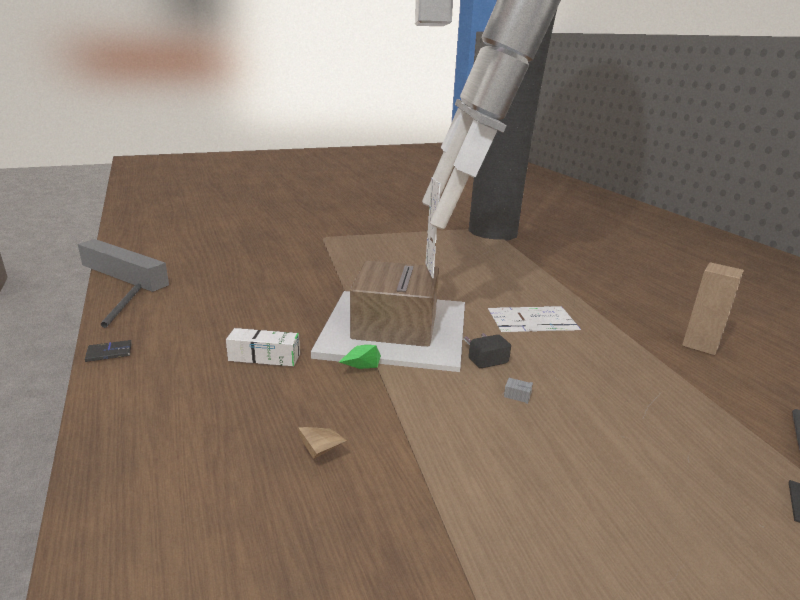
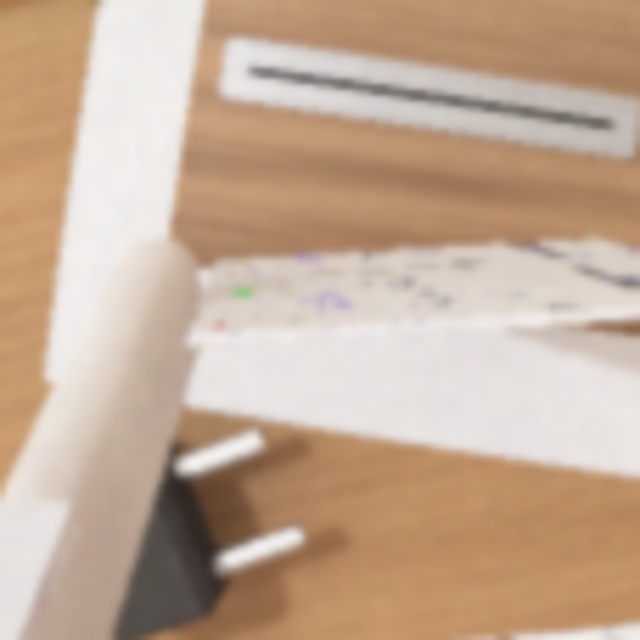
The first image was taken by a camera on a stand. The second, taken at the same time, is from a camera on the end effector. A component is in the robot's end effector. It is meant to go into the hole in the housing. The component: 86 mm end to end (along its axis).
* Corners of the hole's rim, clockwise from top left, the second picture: (253, 65), (610, 119), (608, 130), (251, 76)
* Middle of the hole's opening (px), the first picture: (405, 277)
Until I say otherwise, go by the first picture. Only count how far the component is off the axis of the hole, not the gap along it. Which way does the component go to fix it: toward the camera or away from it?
Away from the camera, 1.4 mm.
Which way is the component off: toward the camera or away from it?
Toward the camera, 1.4 mm.
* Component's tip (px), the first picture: (429, 270)
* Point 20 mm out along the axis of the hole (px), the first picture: (406, 258)
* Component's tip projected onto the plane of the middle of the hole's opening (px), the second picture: (410, 250)
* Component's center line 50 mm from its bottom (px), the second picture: (455, 284)
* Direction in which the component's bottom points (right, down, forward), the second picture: [-0.12, -0.03, 0.99]
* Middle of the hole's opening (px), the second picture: (430, 97)
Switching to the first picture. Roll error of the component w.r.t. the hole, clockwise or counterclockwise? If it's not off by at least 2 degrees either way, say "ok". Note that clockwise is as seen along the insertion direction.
Counterclockwise
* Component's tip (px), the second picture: (407, 253)
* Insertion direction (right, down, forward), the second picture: [0.02, 0.00, 1.00]
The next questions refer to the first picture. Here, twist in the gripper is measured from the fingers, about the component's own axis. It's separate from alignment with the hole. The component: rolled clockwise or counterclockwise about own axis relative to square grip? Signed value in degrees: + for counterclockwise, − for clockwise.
0
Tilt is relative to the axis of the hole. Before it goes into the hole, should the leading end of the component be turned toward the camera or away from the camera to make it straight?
away
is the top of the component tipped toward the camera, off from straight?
no
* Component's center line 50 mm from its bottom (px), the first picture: (432, 219)
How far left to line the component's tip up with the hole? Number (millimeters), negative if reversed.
+22.7
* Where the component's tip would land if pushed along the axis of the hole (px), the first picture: (428, 279)
